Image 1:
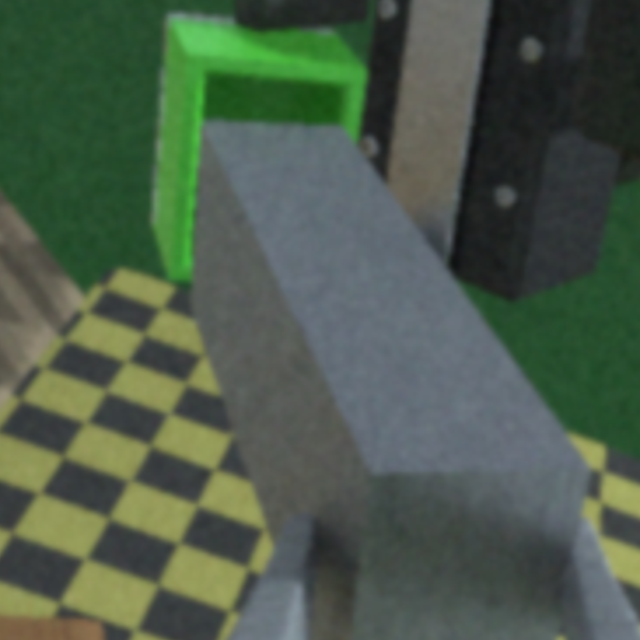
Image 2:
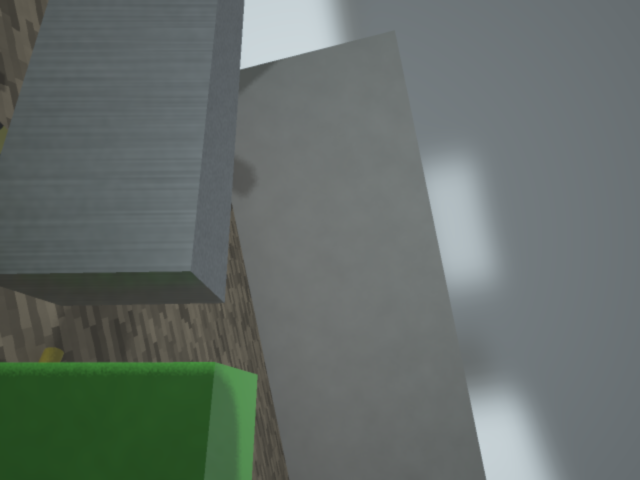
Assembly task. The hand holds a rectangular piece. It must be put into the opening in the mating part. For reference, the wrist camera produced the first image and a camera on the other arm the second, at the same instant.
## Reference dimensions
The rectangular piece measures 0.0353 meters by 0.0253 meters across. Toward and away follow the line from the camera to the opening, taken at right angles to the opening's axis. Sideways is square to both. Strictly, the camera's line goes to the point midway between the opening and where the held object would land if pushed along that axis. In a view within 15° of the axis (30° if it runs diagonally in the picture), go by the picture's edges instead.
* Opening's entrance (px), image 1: [266, 176]
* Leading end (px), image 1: [265, 219]
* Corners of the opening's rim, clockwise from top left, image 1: [205, 74], [345, 87], [322, 270], [189, 263]
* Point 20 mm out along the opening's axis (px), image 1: [284, 211]
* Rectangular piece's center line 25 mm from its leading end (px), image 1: [292, 271]
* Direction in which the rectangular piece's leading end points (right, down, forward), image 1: [-0.27, -0.49, 0.83]
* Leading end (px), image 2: [115, 291]
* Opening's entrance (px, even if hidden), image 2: [114, 370]
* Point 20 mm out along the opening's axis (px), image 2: [135, 258]
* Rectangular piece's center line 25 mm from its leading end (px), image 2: [135, 174]
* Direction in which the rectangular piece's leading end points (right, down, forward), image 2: [0.02, 0.94, -0.35]
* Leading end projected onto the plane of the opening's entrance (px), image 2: [100, 370]
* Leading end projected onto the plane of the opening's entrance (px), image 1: [253, 194]
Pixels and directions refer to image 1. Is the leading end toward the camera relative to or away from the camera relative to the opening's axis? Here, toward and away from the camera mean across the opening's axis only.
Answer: Away
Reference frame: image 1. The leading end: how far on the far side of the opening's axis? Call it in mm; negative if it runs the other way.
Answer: 1.9
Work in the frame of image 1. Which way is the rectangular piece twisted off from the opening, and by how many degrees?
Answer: Counterclockwise, 2°
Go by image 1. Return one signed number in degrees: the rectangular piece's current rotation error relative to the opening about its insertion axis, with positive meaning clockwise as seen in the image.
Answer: -2
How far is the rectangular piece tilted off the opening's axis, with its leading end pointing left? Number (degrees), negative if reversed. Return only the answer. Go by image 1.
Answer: 0
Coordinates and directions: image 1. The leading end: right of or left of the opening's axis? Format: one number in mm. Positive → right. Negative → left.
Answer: -3.7
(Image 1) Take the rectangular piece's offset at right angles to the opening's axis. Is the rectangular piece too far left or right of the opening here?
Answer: left
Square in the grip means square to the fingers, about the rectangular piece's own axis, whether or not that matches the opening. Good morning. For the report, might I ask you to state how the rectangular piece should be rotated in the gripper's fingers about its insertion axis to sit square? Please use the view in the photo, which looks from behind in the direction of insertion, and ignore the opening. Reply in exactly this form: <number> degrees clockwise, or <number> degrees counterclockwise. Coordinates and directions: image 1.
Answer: 7 degrees counterclockwise
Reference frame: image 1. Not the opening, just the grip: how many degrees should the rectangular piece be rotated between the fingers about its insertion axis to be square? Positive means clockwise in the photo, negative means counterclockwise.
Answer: -7°
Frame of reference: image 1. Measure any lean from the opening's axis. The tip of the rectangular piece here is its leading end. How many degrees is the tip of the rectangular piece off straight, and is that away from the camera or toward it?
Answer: 2°, toward the camera
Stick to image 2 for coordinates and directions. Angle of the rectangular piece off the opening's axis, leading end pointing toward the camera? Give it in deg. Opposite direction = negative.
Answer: 0
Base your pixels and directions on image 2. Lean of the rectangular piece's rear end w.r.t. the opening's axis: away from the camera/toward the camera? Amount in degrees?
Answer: 0°
